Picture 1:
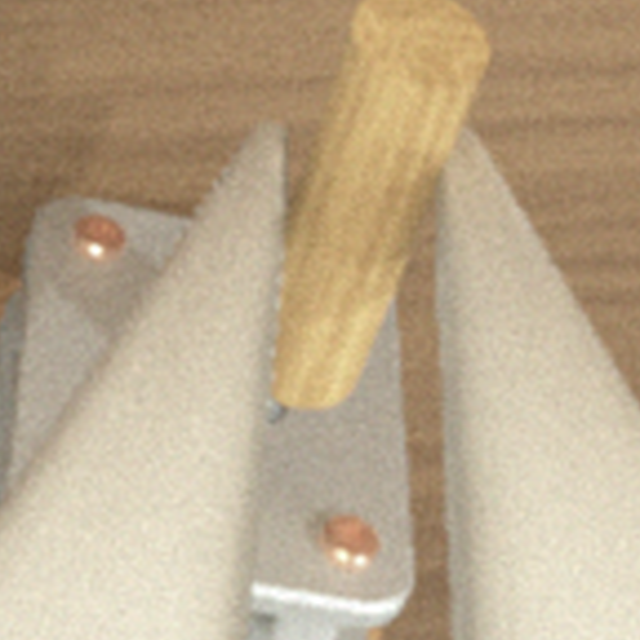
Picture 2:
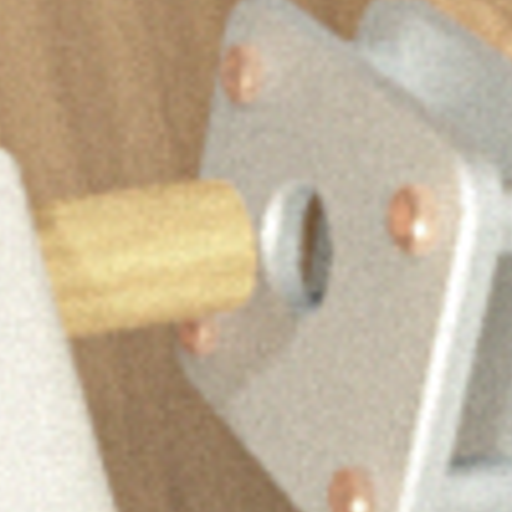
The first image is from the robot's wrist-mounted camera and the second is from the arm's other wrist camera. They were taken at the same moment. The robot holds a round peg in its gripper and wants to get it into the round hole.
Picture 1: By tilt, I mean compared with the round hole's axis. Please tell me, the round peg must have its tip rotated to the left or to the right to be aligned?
To the left.

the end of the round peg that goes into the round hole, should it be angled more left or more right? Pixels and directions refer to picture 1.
left

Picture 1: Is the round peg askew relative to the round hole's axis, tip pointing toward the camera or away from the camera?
away

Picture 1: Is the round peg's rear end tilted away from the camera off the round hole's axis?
no

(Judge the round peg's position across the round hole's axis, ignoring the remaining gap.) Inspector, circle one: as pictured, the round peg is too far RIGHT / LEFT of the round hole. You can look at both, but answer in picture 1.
Right

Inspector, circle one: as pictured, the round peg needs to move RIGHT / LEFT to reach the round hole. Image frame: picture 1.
Left

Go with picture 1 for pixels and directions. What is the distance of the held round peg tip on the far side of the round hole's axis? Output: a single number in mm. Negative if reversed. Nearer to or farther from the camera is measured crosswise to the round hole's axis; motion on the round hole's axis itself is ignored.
-3.7

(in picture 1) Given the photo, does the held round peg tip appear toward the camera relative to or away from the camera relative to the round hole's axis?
toward
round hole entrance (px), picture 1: [234, 376]
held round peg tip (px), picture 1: [301, 360]
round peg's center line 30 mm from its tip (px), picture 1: [401, 91]
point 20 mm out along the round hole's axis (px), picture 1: [310, 206]
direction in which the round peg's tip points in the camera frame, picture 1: [-0.23, 0.67, 0.70]
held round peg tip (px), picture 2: [222, 244]
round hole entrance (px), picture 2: [297, 250]
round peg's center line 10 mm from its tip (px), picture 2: [90, 264]
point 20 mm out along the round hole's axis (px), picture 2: [37, 257]
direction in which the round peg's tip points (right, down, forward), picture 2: [0.93, -0.14, 0.34]
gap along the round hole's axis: 8.6 mm
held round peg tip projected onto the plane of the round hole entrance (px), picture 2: [334, 241]
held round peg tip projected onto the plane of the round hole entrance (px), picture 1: [268, 429]
